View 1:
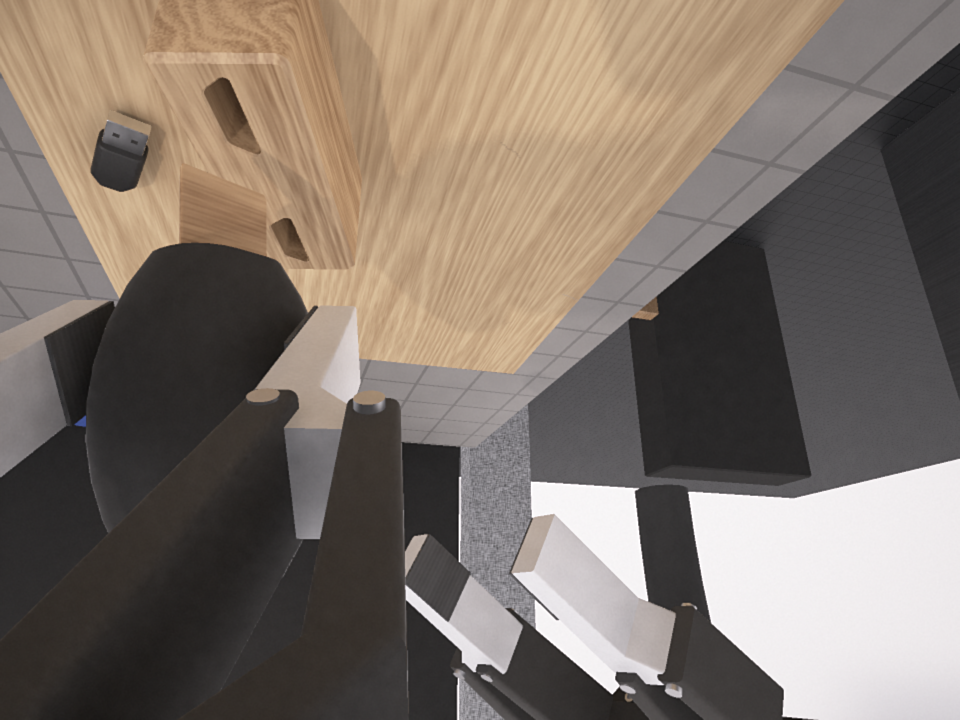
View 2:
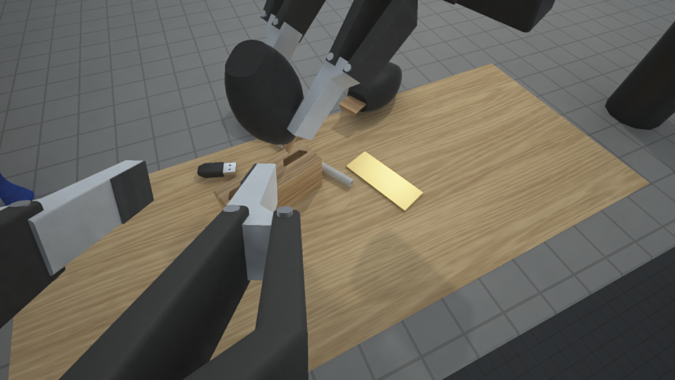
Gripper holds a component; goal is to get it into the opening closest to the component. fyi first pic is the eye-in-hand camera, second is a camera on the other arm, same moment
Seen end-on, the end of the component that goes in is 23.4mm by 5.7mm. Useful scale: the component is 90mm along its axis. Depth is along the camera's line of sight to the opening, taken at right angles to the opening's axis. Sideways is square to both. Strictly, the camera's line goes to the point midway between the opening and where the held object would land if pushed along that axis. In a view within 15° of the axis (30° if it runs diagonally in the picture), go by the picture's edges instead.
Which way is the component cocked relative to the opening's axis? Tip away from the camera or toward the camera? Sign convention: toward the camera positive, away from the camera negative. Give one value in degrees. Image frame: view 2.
-11
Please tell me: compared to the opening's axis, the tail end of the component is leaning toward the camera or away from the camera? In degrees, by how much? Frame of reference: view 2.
toward, 11 degrees
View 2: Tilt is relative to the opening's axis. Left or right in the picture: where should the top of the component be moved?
Right
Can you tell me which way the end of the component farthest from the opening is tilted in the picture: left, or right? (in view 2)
Left
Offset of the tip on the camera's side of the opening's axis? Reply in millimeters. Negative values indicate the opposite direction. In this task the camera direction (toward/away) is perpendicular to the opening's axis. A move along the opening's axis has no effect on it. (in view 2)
0.0
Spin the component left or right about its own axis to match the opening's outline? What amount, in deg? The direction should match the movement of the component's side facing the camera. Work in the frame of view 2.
left, 30 degrees
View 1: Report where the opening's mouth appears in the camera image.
(231, 120)
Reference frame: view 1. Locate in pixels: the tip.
(219, 182)
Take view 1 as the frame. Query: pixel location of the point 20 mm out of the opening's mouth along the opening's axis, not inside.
(218, 187)
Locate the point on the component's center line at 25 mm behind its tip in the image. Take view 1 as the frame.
(218, 288)
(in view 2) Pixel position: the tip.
(291, 141)
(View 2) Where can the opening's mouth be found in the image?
(293, 156)
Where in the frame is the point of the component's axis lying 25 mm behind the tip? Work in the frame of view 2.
(282, 124)
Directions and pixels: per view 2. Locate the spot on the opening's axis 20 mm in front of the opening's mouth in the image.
(291, 140)
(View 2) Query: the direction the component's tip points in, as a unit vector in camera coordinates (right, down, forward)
[0.16, 0.38, 0.91]
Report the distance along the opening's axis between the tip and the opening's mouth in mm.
18.7 mm
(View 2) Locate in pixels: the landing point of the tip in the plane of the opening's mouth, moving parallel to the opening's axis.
(293, 156)
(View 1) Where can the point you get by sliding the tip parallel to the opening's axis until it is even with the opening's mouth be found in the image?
(231, 120)
